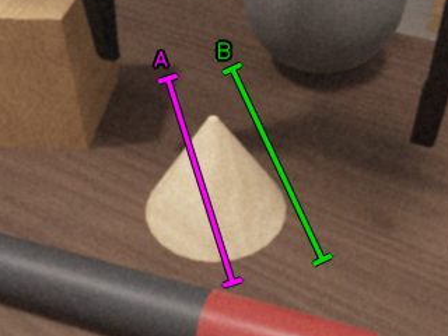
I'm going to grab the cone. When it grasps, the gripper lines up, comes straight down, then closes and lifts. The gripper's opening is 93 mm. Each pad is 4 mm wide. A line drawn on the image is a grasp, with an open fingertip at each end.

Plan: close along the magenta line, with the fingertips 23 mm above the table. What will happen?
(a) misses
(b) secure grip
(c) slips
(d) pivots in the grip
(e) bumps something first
c
